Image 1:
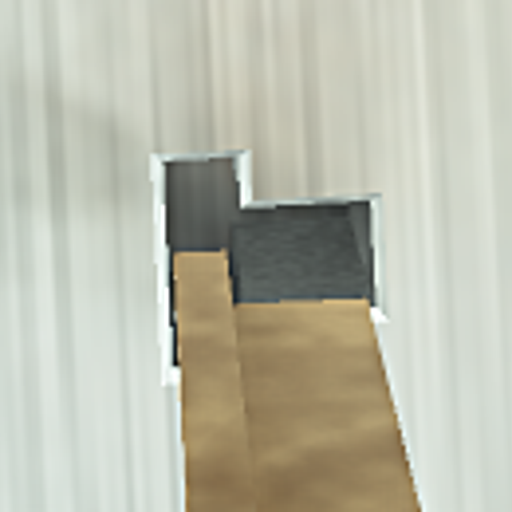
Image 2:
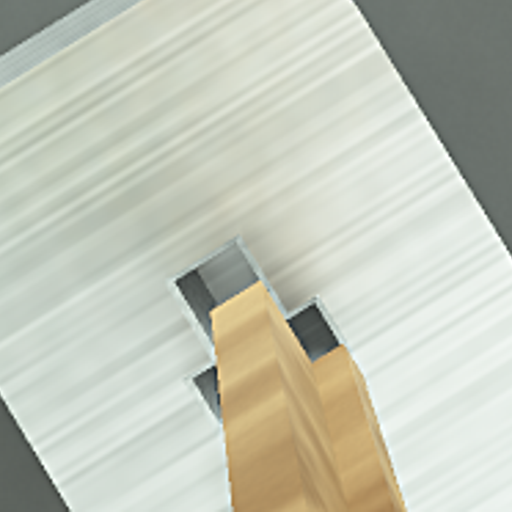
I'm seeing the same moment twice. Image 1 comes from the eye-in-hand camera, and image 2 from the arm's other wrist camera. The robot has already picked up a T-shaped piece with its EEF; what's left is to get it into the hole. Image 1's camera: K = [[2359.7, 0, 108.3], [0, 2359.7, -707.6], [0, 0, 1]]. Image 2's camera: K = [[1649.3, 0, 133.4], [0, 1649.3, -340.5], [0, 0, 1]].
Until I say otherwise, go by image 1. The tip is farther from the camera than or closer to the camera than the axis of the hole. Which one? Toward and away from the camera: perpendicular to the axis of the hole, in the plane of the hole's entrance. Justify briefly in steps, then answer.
Image 1: tip at x=273, y=342, hole at x=271, y=263
Image 2: tip at x=270, y=351, hole at x=243, y=326
Let g be the gap along the axis, d the offset away from image 1's camera, and s the offset to the right in image 1
s ≈ -1.0 mm
In image 1 it looks 4.8 mm out along the axis: 0.38 g + 0.93 d + 0.01 s = 4.8
In image 2 it looks 2.5 mm out along the axis: 0.34 g - 0.5 d - 0.8 s = 2.5
Solving: g = 7.9 mm, d = 2.0 mm
Answer: Farther
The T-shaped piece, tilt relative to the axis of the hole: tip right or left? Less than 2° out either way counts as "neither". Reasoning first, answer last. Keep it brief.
Tip at x=273, y=342
20 mm back along its center line: x=294, y=487
If it were straight, that would be at x=301, y=488
The difference has a component of 6.4 px left
At about 17.03 px/mm, that's 6.4 / 17.03 = 0.4 mm
Its rear end leans asin(0.4 / 20) = 1° that way, so its tip points right
Answer: neither
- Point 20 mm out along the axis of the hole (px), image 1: x=298, y=391
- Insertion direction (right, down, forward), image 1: [-0.01, 0.01, 1.00]
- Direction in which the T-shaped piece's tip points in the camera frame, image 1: [0.01, 0.02, 1.00]
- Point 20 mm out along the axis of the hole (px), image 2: x=256, y=409
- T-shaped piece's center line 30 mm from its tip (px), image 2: x=300, y=505
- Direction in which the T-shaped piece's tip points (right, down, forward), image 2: [0.01, 0.02, 1.00]
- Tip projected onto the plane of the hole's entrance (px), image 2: x=265, y=321
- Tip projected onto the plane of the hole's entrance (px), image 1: x=263, y=294
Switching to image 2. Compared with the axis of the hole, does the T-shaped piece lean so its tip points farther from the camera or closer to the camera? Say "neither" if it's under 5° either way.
neither
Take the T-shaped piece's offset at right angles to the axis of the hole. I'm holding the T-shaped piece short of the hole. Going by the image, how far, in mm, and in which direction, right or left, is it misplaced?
2.2 mm, right
